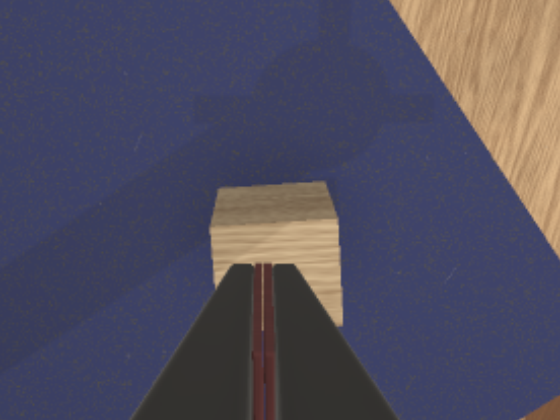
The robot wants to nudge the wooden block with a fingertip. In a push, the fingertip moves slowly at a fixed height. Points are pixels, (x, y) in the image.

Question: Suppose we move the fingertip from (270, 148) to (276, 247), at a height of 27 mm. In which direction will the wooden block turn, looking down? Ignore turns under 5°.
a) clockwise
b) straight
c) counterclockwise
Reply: b
